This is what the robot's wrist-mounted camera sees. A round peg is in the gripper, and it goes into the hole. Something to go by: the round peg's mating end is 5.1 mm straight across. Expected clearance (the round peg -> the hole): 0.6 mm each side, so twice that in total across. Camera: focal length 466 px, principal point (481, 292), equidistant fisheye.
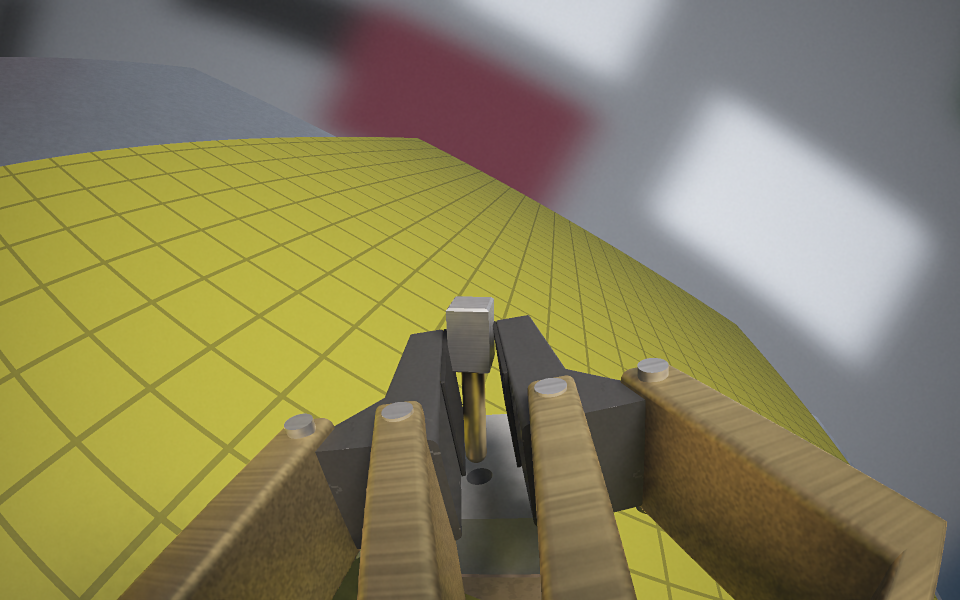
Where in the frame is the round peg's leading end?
(476, 460)

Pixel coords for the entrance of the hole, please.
(479, 476)

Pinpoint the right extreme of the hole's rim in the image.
(492, 473)

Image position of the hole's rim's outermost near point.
(481, 484)

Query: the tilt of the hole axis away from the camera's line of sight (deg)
51

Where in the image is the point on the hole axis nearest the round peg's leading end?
(476, 462)

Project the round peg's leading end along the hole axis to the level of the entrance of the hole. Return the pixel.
(479, 474)

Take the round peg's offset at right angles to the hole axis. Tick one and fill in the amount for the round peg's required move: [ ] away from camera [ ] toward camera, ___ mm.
Toward camera, 0.7 mm

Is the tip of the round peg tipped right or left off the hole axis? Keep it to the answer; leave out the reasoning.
Left

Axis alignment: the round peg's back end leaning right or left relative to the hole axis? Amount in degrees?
7° right
